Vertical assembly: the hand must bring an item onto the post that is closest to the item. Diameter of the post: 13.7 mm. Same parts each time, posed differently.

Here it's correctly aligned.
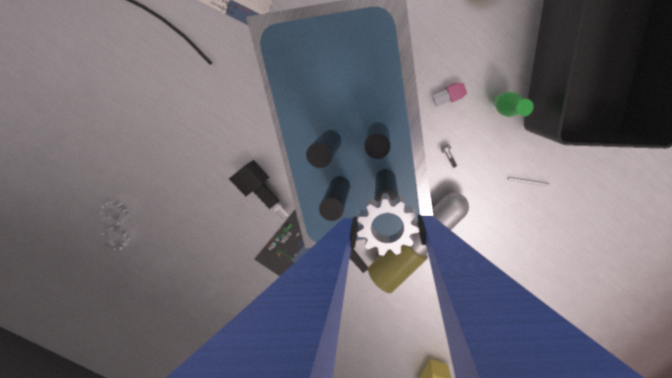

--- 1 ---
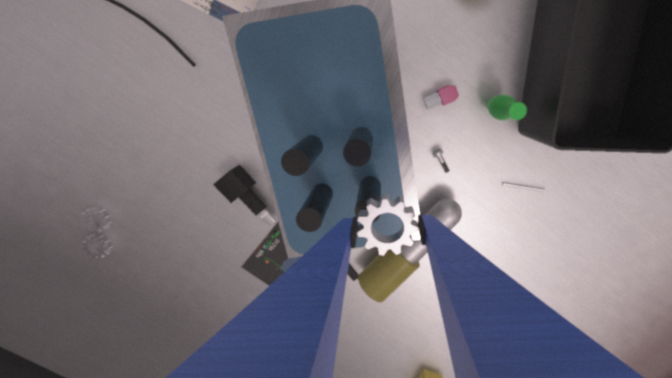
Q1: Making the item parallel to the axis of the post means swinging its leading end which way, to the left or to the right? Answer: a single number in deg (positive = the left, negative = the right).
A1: 0

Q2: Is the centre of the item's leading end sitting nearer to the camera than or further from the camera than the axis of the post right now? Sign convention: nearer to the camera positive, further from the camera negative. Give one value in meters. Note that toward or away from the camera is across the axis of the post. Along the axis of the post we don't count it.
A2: +0.001

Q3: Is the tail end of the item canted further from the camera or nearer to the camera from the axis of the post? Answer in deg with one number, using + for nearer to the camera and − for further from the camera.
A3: 0

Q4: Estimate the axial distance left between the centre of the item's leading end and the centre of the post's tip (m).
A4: 0.014 m

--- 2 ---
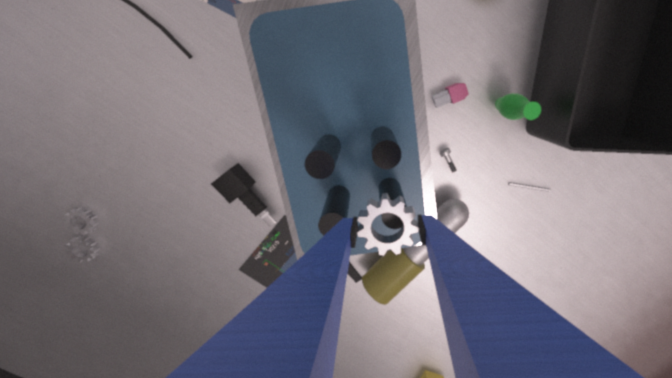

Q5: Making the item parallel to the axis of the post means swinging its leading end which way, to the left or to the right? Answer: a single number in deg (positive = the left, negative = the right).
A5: +3

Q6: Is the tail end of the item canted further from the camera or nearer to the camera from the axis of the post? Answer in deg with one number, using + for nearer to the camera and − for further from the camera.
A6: +1

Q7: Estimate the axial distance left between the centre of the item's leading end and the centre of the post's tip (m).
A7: 0.004 m
